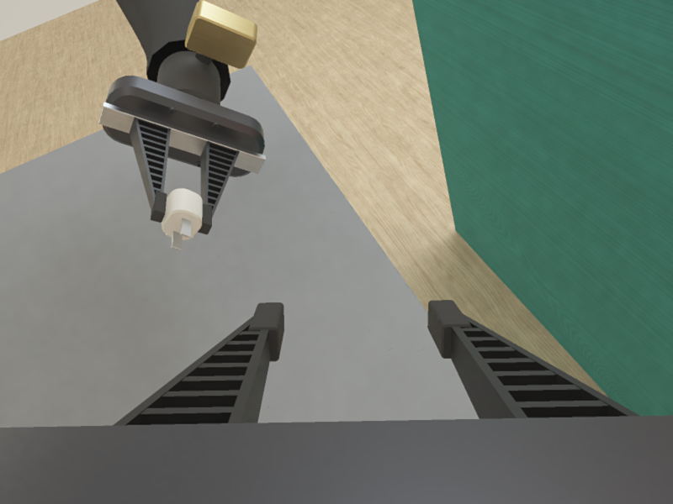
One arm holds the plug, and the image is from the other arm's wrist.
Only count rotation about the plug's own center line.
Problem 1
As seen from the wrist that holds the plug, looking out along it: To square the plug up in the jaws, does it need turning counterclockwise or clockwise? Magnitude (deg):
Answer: 9 deg clockwise
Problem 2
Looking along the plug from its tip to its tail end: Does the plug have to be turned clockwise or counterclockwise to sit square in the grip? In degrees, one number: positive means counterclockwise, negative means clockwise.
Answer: +9
